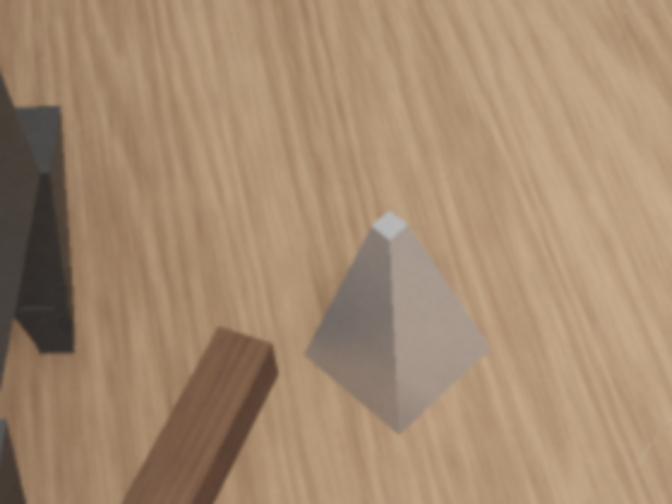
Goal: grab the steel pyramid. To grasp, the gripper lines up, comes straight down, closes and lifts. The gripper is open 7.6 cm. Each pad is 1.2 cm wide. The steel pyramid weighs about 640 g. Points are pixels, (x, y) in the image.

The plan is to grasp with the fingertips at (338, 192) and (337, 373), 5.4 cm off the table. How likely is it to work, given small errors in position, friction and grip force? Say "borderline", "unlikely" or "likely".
unlikely
